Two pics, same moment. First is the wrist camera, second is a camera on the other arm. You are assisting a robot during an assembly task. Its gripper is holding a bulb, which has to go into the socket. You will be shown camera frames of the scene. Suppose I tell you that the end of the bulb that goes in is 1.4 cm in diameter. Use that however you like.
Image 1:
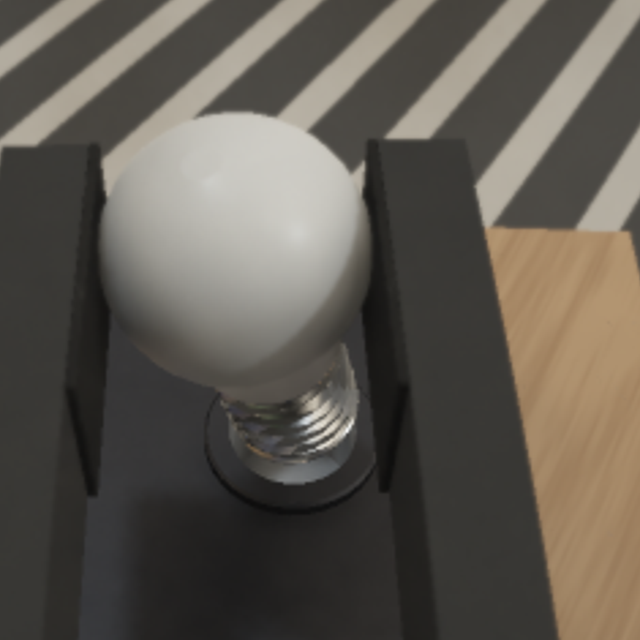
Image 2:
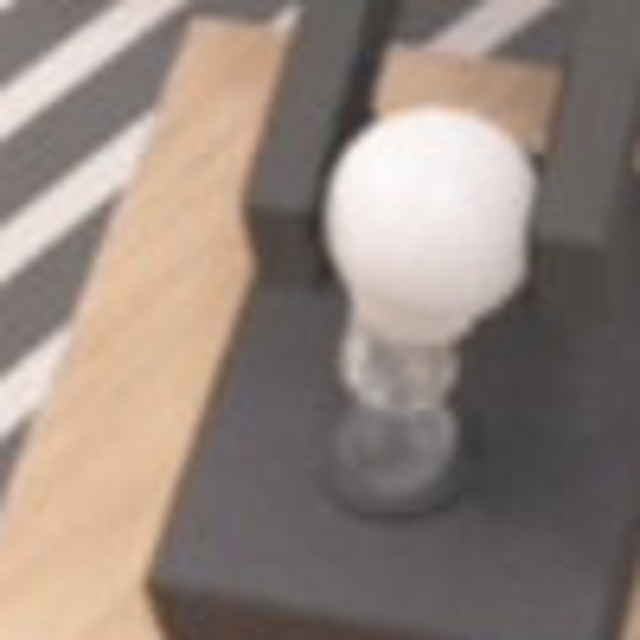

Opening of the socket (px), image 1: (293, 429)
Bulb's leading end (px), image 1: (296, 409)
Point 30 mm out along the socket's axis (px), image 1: (301, 255)
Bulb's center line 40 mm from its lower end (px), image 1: (205, 173)
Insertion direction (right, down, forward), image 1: [0.02, 0.68, 0.73]
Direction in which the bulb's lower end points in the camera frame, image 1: [0.24, 0.58, 0.78]
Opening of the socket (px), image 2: (396, 440)
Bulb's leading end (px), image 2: (396, 370)
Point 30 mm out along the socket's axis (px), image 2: (372, 301)
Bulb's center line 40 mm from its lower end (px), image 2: (450, 154)
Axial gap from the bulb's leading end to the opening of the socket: 9.8 mm
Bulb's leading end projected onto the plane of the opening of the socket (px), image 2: (403, 414)
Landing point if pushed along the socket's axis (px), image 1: (293, 458)
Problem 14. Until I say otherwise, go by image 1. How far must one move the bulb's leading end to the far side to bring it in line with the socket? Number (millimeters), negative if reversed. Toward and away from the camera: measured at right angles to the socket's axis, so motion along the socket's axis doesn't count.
3.9
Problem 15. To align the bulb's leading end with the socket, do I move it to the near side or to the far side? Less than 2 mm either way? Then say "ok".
Far side
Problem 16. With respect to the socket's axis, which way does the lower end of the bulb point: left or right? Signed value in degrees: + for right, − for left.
12
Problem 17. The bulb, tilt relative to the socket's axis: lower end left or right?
Right
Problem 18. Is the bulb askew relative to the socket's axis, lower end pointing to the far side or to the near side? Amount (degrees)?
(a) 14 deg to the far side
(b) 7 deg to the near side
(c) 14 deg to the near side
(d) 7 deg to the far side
d
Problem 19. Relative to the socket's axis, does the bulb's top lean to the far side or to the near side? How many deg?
Near side, 7 deg
